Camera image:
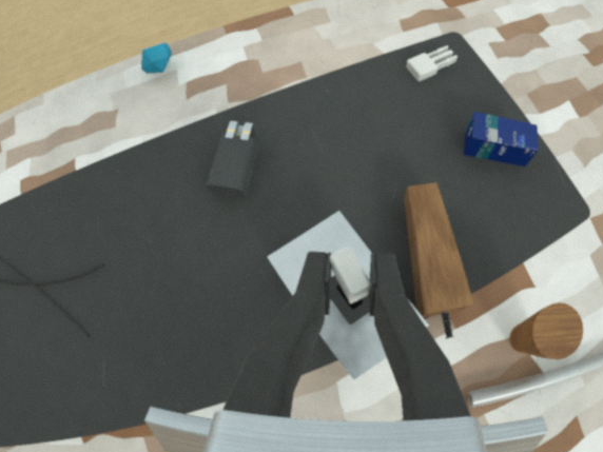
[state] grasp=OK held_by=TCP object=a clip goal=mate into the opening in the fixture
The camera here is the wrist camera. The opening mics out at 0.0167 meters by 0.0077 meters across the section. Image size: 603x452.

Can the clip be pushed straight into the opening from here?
Not yet. Turn the clip 7° counterclockwise, as seen from its back end. Then slide it straight in.

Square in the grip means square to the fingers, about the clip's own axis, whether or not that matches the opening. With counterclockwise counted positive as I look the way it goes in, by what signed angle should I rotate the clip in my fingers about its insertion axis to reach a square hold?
-30°

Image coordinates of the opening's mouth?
[349, 294]

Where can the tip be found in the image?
[349, 288]

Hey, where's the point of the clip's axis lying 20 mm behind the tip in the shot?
[349, 280]

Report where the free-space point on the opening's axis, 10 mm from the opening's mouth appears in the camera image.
[349, 291]

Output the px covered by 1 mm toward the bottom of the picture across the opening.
1.8

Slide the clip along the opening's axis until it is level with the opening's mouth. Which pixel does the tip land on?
[349, 294]
